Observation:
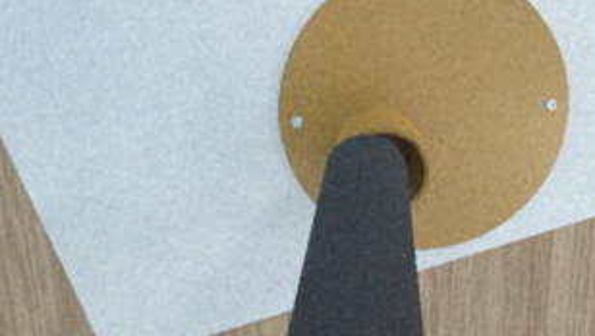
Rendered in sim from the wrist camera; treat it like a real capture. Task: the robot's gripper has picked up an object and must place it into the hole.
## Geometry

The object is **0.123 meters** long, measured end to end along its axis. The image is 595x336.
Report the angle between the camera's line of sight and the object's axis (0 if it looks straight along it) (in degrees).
22°
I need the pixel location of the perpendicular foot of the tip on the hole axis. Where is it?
(386, 179)
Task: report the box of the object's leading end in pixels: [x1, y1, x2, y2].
[324, 134, 406, 210]
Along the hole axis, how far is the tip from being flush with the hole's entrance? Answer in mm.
Can't tell exactly from nearly end-on: about 0 to 21 mm. A look from the side would settle it.
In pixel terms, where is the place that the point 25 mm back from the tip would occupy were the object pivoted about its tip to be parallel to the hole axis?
(368, 193)
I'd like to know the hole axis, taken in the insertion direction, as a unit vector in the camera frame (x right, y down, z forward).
[-0.01, -0.25, 0.97]
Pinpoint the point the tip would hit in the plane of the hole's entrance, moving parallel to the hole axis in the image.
(364, 168)
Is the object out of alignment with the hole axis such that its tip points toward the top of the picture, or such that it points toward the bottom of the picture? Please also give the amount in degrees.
up, 8°
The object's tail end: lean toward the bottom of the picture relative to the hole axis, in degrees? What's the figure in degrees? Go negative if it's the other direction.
8
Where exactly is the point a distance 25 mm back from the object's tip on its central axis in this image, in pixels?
(363, 205)
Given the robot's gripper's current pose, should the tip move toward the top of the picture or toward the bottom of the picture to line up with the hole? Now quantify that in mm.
down, 2 mm
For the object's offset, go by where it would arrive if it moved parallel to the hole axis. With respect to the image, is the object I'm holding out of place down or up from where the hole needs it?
up
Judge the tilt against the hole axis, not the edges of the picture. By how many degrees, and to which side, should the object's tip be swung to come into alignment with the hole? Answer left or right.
3 degrees, left
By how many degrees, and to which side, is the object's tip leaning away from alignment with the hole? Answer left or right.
3 degrees, right
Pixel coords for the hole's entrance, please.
(385, 173)
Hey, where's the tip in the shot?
(365, 173)
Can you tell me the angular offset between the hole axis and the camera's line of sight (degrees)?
14°
